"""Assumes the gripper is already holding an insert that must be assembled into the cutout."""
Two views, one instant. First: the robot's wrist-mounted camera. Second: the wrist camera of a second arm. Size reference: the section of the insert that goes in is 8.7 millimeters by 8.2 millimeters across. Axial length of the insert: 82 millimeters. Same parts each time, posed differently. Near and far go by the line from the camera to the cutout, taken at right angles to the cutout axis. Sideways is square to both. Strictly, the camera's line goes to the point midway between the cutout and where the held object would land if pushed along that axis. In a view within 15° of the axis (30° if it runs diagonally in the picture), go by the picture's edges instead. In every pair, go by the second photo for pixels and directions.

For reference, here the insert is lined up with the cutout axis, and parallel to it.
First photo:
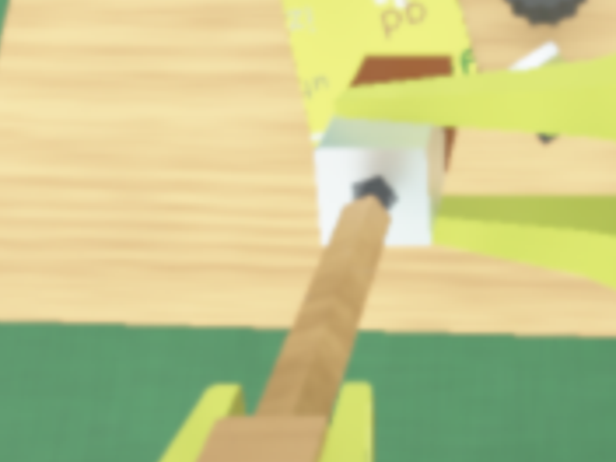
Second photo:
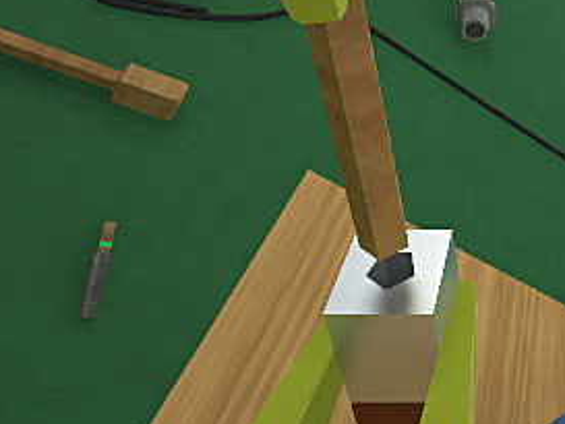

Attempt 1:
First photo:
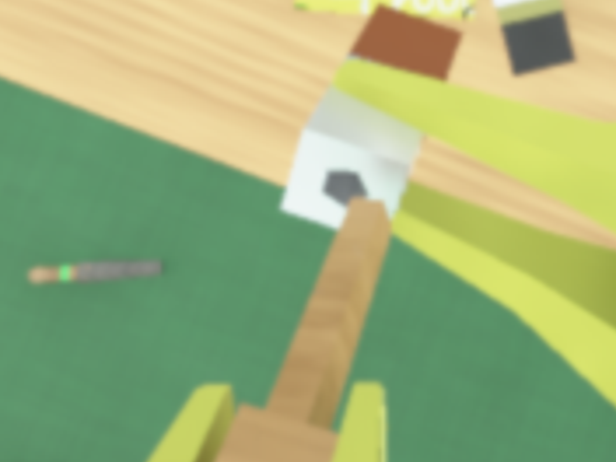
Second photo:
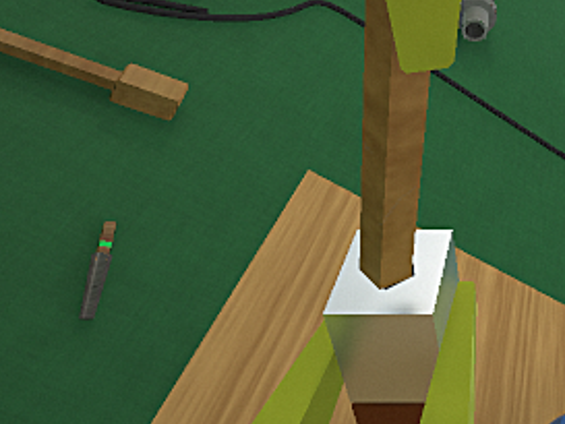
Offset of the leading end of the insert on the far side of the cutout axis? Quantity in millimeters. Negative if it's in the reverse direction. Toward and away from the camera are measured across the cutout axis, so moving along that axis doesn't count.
-6.3
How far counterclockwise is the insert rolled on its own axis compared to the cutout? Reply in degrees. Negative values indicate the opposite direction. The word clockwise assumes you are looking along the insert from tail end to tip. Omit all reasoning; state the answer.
-1.6
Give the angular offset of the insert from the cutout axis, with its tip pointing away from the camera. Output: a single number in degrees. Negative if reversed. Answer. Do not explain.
7.0
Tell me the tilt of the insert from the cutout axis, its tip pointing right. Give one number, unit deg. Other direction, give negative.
-9.4
